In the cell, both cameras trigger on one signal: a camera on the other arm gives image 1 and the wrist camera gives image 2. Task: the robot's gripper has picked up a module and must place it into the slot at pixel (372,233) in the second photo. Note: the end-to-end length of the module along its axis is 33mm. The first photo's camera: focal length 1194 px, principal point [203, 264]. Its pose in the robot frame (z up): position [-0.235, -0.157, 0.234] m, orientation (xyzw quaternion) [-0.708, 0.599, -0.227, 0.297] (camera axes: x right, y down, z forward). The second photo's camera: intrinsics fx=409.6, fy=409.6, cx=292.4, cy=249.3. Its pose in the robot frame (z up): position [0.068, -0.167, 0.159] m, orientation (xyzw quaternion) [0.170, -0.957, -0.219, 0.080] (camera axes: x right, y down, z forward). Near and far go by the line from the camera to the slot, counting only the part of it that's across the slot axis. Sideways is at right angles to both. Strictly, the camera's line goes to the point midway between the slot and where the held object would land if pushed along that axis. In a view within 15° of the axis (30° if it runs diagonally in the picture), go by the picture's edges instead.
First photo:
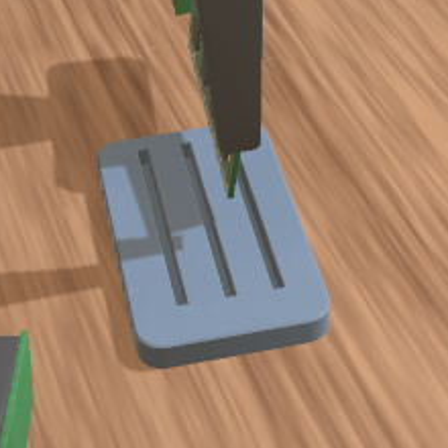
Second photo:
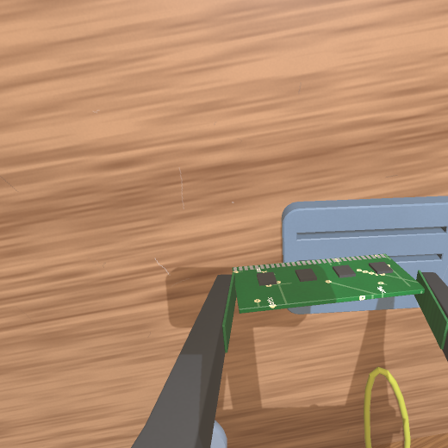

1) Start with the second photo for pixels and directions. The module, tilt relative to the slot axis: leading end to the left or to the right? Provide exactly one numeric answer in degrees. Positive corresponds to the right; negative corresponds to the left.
-8.7

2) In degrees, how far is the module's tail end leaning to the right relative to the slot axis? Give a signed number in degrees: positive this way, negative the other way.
8.7

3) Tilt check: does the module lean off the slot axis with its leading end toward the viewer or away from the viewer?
Away

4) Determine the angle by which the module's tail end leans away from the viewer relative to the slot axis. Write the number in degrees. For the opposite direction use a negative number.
-2.5
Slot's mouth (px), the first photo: [251, 206]
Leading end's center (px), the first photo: [209, 118]
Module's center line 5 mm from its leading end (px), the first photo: [210, 105]
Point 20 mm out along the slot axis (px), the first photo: [250, 151]
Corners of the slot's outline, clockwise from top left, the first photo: [222, 136], [231, 134], [283, 286], [273, 288]
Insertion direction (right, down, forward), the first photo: [0.03, 0.69, 0.72]
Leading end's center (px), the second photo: [311, 261]
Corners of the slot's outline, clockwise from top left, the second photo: [297, 233], [447, 227], [446, 233], [297, 239]
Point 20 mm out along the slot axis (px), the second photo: [386, 255]
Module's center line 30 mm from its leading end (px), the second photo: [333, 297]
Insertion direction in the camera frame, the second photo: [-0.08, -0.45, 0.89]
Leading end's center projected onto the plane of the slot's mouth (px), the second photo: [308, 249]
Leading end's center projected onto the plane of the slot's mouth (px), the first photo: [210, 148]
